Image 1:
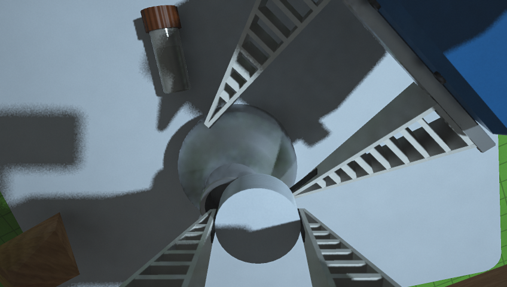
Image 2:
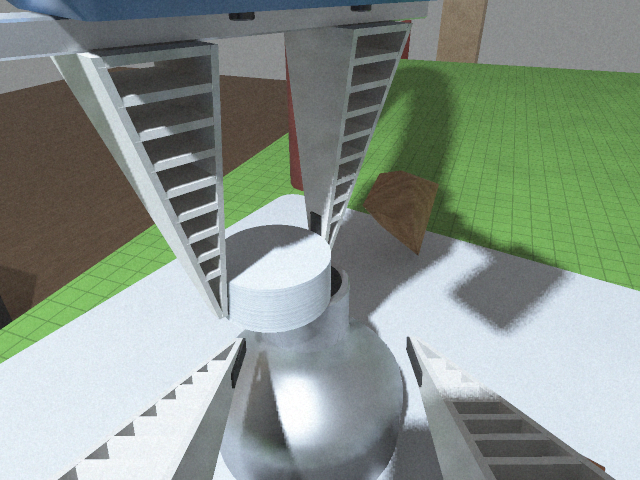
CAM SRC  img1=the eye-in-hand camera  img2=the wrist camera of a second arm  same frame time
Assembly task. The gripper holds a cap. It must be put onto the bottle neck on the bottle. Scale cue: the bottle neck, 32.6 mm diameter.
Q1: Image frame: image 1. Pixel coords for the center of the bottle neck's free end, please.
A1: [231, 207]

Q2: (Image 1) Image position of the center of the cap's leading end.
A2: [257, 208]

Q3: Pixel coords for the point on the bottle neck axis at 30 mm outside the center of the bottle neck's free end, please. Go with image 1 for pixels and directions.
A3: [225, 244]

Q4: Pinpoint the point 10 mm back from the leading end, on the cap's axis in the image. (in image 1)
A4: [257, 219]

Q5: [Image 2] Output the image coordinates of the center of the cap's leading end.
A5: [274, 294]

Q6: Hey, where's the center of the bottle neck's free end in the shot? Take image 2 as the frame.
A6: [304, 280]

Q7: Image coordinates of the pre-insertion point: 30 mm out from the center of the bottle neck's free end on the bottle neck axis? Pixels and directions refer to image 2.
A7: [303, 205]

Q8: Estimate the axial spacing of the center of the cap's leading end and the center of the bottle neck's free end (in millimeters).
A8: 0.1 mm

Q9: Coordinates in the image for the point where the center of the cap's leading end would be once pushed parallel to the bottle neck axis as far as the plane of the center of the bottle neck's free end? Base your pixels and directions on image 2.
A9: [274, 294]

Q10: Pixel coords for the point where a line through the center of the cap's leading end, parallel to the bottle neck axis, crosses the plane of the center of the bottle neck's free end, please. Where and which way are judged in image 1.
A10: [257, 208]

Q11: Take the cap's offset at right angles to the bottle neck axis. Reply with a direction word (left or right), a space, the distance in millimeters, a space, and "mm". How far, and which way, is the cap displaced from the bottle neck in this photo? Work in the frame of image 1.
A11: right 13.1 mm

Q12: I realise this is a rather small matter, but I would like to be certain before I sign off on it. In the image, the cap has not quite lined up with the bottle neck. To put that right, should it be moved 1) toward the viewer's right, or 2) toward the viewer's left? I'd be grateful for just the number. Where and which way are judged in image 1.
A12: 2

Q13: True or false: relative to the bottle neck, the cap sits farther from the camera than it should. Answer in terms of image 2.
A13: False

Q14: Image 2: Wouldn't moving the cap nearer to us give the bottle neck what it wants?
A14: No
